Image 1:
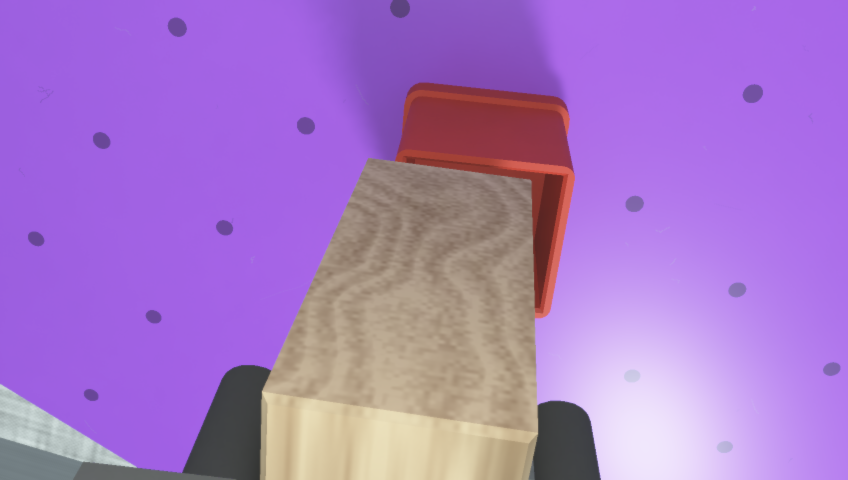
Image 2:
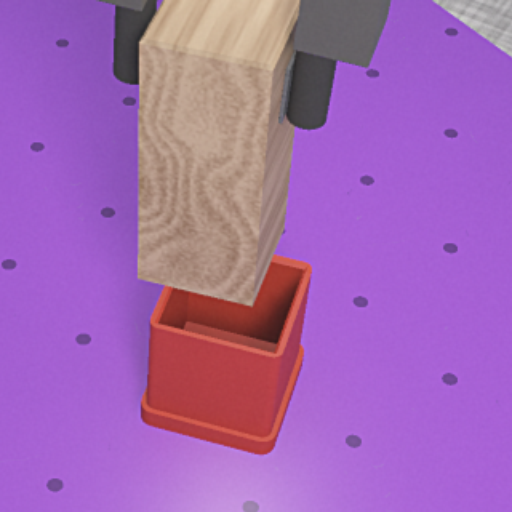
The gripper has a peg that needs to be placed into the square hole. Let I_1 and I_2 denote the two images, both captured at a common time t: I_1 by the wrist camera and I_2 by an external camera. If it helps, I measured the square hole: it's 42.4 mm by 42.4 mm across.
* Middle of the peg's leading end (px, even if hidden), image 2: (212, 255)
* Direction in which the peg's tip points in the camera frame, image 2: [0.00, 0.63, 0.78]
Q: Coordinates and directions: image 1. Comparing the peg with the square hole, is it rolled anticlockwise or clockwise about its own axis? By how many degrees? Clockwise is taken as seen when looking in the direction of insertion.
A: Clockwise, 1 degree
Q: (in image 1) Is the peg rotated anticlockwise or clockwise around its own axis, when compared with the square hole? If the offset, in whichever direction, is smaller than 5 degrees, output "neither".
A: neither
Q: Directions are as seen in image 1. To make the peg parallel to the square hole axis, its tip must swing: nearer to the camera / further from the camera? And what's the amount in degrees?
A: Nearer, 1 degree
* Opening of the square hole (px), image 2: (232, 294)
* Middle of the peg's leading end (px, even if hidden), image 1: (440, 239)
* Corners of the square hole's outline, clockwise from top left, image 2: (192, 240), (304, 267), (274, 351), (158, 321)
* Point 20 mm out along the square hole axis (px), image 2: (236, 254)
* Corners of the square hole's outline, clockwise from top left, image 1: (406, 159), (564, 176), (540, 310), (395, 293)
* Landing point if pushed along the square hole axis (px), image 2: (210, 278)
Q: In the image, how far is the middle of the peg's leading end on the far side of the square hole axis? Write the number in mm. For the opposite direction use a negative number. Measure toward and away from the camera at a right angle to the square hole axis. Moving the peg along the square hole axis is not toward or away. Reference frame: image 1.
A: -4.9
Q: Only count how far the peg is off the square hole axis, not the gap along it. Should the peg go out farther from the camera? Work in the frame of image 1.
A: Yes
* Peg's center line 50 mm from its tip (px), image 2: (218, 144)
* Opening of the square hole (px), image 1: (475, 237)
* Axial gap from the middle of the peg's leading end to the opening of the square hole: 12.0 mm
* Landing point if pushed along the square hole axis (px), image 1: (443, 219)
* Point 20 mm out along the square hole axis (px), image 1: (474, 273)
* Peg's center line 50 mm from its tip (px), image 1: (420, 343)
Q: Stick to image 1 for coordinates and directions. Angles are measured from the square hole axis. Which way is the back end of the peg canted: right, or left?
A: It's canted left.
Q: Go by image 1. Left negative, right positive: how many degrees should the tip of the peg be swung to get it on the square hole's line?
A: -2°
